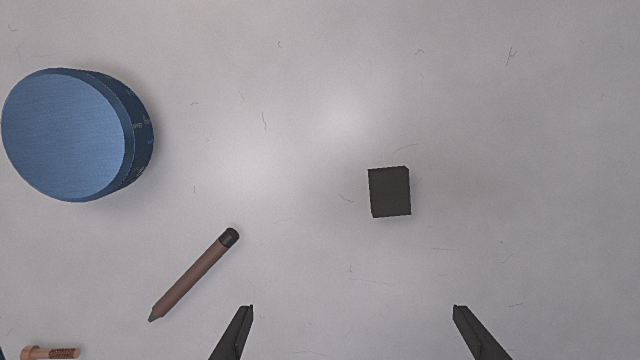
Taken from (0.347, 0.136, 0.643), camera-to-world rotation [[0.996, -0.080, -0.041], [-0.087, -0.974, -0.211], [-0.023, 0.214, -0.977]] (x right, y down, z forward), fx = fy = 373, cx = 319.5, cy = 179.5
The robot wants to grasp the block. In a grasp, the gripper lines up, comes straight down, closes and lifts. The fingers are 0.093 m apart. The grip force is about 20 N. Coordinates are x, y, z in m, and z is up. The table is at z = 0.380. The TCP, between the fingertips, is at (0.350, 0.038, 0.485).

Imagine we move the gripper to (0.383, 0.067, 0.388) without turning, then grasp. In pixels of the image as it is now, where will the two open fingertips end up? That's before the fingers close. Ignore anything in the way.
(322, 193) and (456, 192)

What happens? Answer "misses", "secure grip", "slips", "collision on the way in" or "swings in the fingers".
secure grip

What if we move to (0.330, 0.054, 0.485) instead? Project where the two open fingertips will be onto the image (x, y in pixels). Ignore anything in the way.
(206, 283) and (408, 282)

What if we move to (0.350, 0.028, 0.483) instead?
(256, 327) and (451, 327)

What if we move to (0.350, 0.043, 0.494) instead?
(247, 312) and (459, 311)

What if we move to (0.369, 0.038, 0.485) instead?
(295, 308) and (496, 308)

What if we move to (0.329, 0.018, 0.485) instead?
(215, 350) and (408, 350)

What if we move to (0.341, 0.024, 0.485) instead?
(239, 337) and (434, 337)

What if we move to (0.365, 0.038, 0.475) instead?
(287, 297) and (477, 297)
